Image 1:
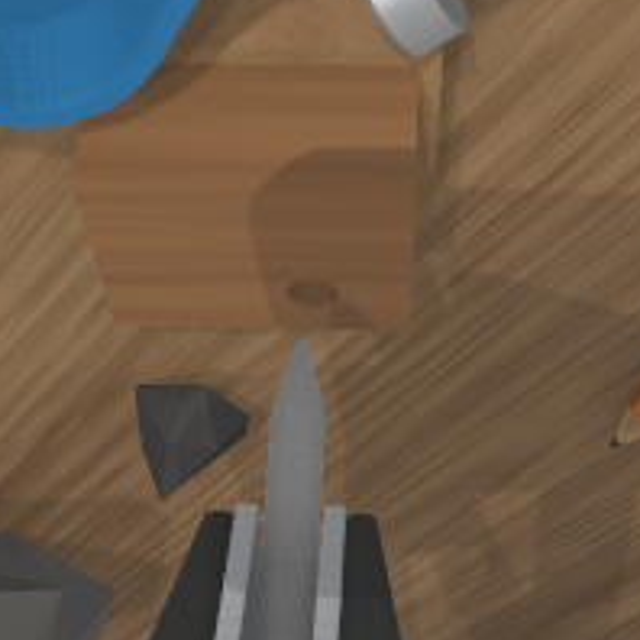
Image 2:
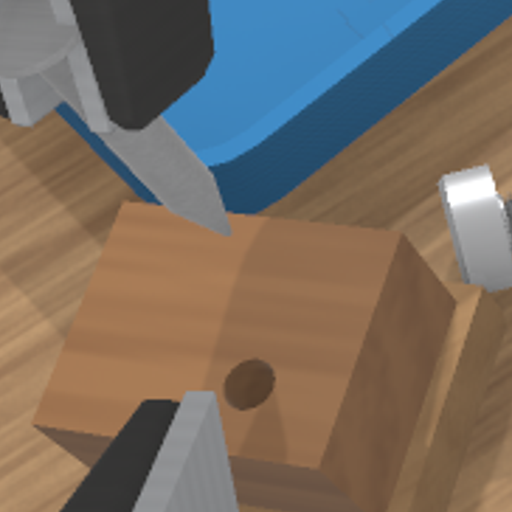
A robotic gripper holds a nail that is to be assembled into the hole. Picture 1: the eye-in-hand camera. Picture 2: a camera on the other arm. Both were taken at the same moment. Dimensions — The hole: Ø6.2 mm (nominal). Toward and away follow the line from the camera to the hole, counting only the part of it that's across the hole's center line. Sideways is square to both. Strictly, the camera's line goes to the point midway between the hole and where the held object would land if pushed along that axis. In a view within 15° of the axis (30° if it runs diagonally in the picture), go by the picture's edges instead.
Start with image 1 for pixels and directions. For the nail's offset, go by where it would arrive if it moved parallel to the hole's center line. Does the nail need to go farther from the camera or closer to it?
Farther from the camera, by 11.6 mm.
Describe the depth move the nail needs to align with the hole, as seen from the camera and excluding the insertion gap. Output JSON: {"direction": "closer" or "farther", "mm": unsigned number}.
{"direction": "farther", "mm": 11.6}
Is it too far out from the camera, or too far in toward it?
Too far in toward the camera, 11.6 mm.
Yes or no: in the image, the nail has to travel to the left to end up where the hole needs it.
No
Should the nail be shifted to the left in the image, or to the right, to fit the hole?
It should be shifted to the right.
